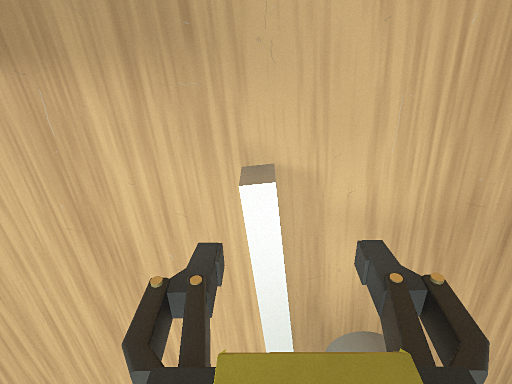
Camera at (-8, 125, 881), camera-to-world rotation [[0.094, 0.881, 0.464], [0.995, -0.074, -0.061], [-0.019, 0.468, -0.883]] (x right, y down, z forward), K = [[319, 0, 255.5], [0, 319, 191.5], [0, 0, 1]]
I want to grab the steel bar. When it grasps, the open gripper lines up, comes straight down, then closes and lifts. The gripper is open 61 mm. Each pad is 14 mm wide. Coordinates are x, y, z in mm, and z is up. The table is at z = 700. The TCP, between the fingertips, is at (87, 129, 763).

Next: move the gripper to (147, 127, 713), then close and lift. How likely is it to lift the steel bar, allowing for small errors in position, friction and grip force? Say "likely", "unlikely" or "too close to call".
likely

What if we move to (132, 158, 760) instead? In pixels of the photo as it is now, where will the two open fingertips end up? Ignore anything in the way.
(290, 313) and (405, 312)

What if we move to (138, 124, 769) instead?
(225, 339) and (343, 338)
